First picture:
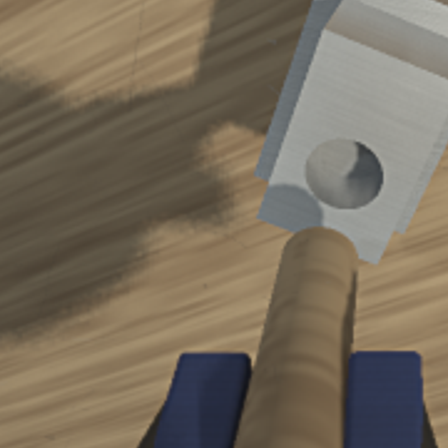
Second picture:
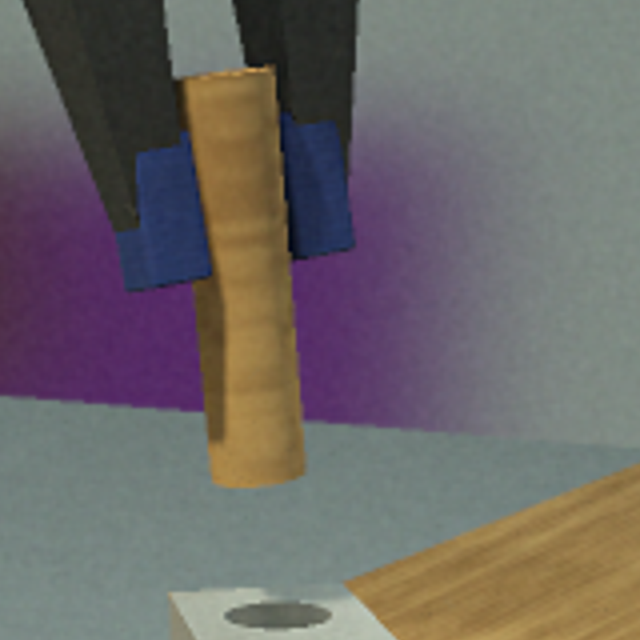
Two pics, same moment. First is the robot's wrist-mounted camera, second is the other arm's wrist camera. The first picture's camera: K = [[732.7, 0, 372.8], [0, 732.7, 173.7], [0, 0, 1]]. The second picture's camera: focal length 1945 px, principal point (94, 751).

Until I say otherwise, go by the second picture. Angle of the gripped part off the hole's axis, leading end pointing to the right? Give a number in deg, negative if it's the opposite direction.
5

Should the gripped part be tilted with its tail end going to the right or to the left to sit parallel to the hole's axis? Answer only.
right

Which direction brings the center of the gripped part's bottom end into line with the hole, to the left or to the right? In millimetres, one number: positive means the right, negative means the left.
3

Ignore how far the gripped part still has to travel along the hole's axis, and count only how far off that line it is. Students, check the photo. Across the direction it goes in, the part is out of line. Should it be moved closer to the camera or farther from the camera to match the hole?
Closer

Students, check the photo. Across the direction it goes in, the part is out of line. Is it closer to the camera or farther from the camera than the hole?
Farther

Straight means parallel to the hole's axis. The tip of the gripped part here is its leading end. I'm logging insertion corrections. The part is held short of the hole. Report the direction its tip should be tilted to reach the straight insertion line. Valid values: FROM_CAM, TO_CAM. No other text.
TO_CAM

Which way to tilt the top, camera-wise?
Away from the camera.
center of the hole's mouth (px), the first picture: (343, 174)
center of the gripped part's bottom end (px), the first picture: (320, 259)
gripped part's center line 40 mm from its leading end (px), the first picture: (294, 422)
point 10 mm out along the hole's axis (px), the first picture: (335, 198)
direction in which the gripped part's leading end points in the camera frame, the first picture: [0.02, -0.45, 0.89]
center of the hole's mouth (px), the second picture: (278, 615)
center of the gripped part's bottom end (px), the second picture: (258, 475)
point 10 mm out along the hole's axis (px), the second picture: (277, 549)
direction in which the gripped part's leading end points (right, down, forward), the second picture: [0.12, 0.93, 0.36]
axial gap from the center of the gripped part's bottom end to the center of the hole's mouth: 20 mm
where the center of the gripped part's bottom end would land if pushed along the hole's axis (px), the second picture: (259, 603)
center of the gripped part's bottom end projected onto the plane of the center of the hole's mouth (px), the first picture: (337, 207)

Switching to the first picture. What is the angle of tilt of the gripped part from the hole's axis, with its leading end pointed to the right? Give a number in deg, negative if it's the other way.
-5

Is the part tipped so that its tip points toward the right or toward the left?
Its tip points toward the left.
